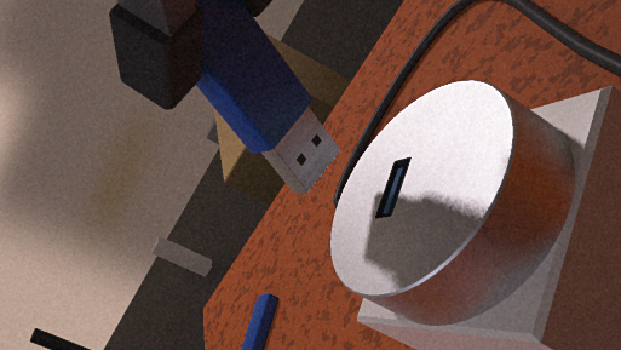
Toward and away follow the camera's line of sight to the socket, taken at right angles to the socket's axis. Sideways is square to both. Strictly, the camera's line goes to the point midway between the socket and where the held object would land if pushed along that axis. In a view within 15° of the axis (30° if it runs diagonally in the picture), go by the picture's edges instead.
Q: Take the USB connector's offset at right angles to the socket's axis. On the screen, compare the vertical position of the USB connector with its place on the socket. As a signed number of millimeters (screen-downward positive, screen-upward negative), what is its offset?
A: +4 mm
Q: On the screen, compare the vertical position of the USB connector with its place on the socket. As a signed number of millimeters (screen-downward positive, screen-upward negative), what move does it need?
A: -4 mm
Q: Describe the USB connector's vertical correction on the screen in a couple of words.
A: Move it up
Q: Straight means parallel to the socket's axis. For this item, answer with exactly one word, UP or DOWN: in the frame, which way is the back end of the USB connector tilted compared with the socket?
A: UP
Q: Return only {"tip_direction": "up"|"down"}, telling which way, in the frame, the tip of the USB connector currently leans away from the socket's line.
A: {"tip_direction": "down"}
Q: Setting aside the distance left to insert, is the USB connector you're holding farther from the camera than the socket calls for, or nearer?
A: Farther
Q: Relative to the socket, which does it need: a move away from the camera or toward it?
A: toward
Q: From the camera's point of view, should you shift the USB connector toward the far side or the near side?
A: The near side
